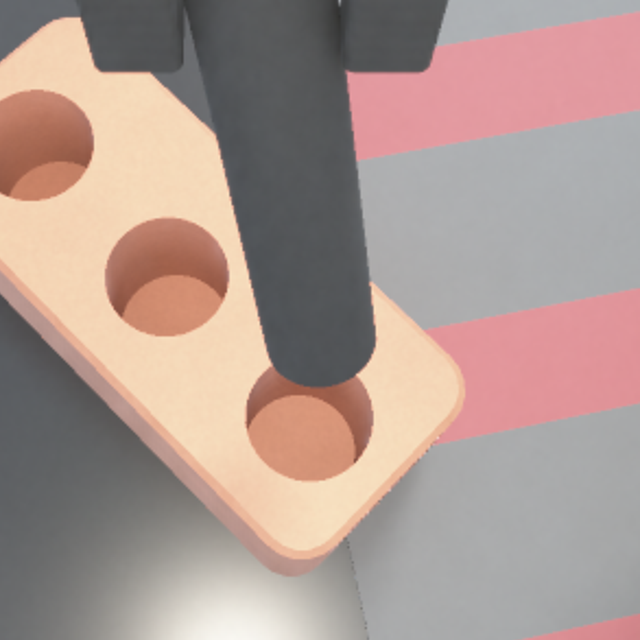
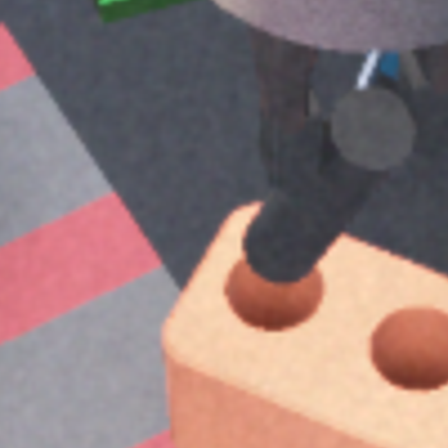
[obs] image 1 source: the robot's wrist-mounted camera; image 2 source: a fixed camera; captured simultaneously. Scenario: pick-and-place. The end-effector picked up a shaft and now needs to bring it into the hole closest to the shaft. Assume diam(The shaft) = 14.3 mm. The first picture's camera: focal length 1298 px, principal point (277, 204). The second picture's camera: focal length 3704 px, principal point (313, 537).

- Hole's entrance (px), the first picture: (309, 416)
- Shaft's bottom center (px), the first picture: (320, 339)
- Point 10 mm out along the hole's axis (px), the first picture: (313, 403)
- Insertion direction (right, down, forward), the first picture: [-0.03, 0.34, 0.94]
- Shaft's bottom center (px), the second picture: (280, 246)
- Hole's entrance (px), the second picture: (274, 288)
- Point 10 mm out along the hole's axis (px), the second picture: (273, 259)
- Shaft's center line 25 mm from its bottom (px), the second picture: (313, 203)
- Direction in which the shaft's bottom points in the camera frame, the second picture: [-0.24, 0.22, 0.95]
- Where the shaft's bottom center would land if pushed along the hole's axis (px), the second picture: (282, 314)
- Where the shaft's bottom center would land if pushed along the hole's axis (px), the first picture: (310, 377)
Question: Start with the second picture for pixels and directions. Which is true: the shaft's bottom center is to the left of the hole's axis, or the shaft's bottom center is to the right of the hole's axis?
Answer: Right
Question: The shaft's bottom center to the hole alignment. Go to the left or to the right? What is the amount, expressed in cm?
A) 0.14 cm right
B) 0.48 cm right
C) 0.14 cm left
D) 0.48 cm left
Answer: C
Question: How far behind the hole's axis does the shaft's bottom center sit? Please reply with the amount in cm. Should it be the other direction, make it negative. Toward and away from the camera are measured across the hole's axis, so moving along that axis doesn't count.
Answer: -0.56
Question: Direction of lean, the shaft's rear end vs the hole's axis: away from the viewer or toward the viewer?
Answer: Toward
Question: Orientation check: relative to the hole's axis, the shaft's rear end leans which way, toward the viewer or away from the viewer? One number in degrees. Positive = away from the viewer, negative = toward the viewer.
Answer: -16
